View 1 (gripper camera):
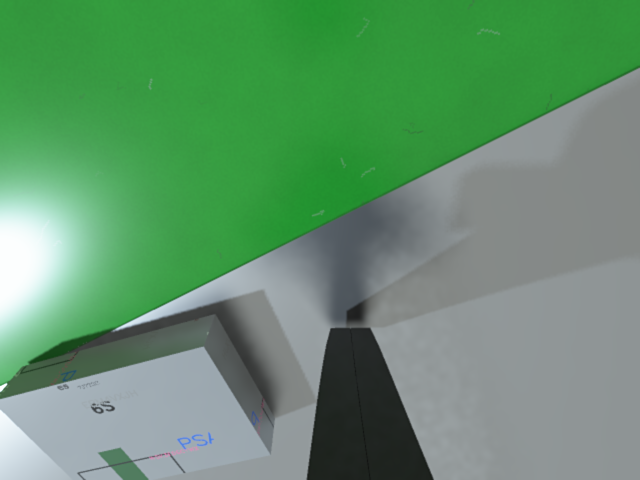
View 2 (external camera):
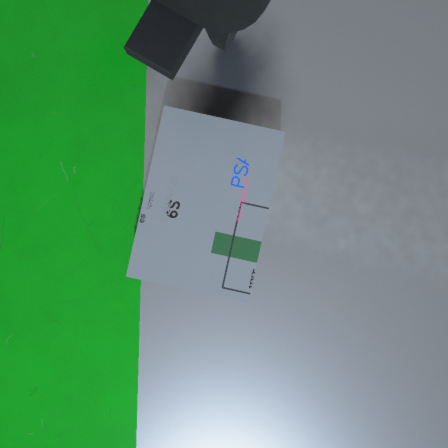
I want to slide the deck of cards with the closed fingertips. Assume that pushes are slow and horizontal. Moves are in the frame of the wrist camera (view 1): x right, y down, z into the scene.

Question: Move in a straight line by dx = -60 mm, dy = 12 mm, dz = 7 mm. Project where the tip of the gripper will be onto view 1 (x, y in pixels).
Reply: [194, 361]

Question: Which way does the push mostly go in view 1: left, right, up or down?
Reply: left

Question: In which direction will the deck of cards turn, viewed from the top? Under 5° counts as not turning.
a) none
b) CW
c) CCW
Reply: c

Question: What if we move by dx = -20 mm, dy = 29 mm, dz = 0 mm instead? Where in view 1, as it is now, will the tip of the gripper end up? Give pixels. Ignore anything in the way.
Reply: [295, 413]

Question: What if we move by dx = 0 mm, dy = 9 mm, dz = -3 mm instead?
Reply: [350, 359]

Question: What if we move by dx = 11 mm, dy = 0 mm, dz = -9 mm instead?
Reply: [383, 340]
